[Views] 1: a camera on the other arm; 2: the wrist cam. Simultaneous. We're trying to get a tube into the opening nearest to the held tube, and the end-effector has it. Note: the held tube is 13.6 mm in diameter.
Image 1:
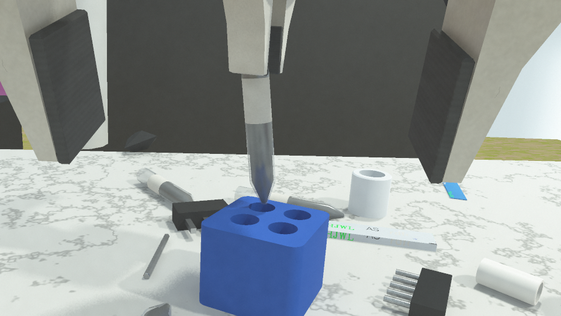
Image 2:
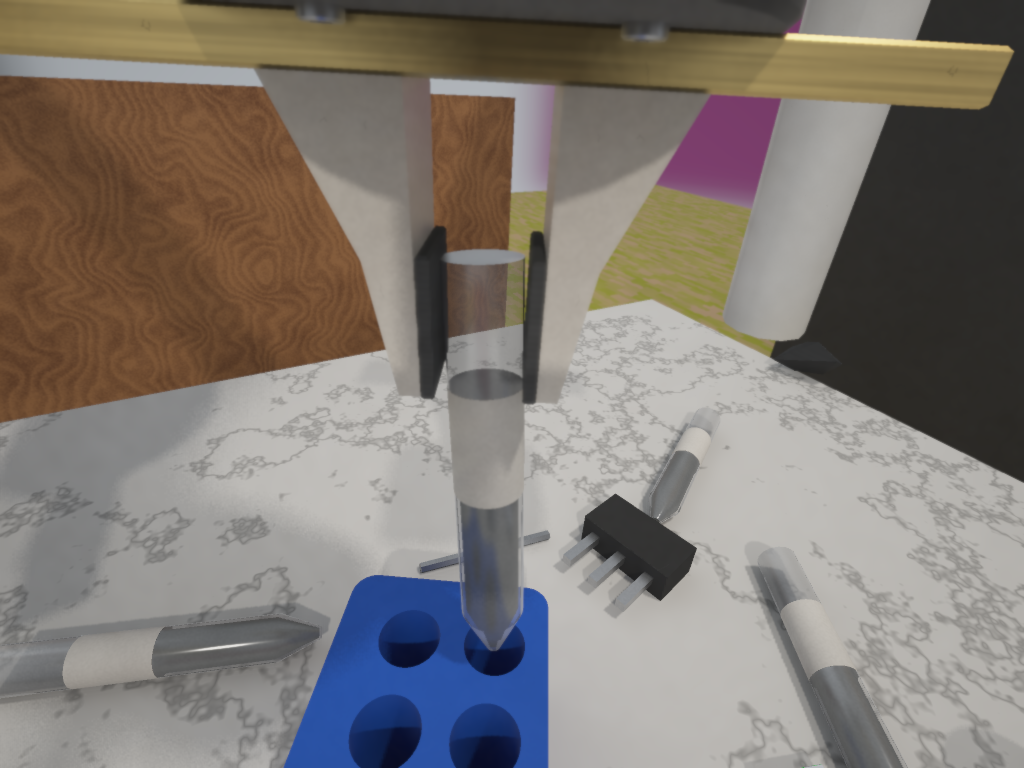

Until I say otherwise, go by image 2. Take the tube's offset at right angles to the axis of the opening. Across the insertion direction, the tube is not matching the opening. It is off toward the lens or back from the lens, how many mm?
Toward the lens, 1.3 mm.

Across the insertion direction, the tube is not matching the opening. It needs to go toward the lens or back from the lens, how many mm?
Back from the lens, 1.3 mm.

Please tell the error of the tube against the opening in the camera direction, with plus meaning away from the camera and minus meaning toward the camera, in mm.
-1.3 mm

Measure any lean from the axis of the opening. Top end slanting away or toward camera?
away

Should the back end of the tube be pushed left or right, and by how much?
Right, 3.2°
